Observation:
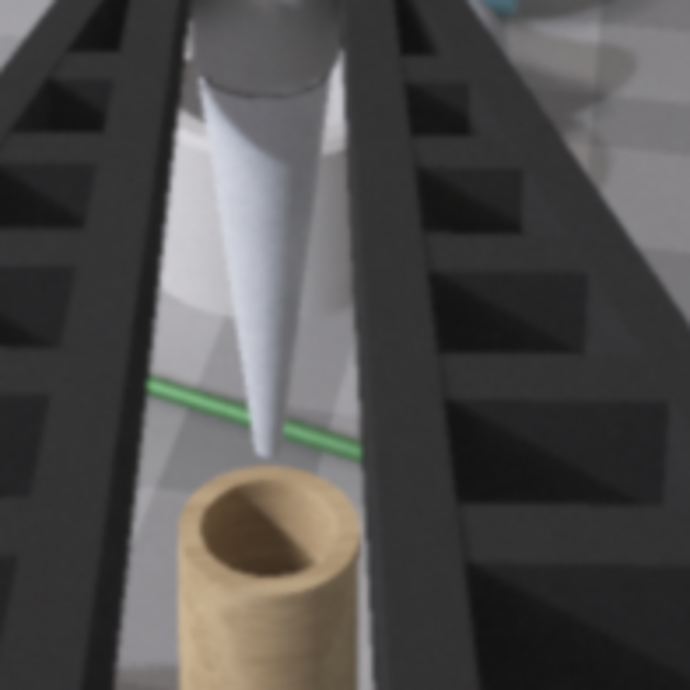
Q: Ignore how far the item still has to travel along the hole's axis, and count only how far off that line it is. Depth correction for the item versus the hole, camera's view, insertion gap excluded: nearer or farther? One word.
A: farther
